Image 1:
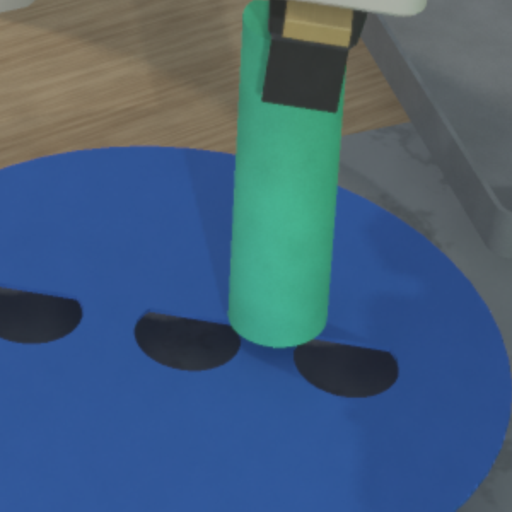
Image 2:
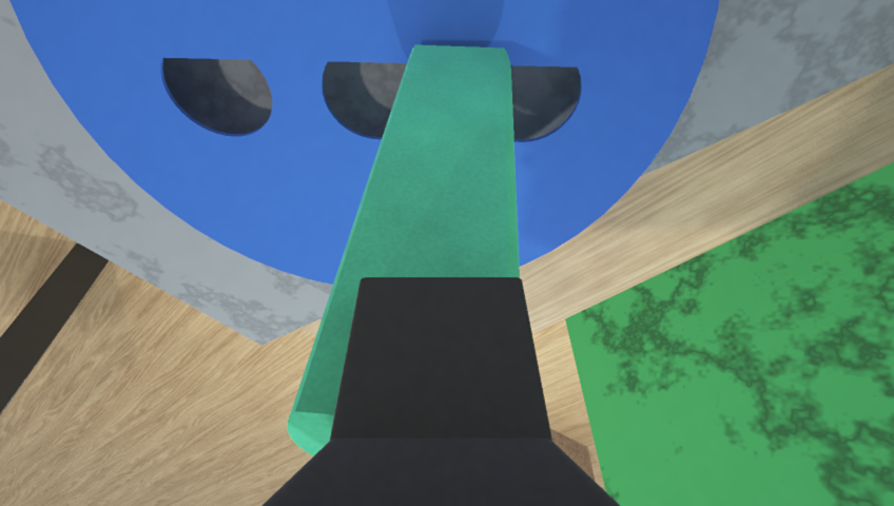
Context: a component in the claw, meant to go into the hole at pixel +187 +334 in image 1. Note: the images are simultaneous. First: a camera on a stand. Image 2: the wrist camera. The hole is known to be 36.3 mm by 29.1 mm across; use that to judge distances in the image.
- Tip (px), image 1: [277, 314]
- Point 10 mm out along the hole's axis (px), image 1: [191, 311]
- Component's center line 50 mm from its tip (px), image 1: [285, 193]
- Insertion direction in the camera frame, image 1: [-0.16, 0.88, 0.44]
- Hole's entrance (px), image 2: [374, 93]
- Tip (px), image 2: [458, 76]
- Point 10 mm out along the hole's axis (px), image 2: [371, 108]
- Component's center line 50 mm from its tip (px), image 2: [445, 168]
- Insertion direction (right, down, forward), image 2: [0.00, -0.72, 0.69]
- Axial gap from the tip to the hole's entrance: 7 mm
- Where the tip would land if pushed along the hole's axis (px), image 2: [458, 67]
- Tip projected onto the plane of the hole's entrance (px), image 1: [274, 330]

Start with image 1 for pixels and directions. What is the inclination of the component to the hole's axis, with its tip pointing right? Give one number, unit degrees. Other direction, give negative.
5.2

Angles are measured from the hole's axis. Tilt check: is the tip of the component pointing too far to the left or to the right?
right

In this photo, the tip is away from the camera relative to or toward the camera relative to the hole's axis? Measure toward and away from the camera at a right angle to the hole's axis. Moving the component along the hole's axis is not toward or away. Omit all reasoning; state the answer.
Away

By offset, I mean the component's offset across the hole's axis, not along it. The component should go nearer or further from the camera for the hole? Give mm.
Nearer, 10 mm.

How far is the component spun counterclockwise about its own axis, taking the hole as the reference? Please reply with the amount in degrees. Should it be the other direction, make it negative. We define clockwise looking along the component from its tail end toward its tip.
1.3
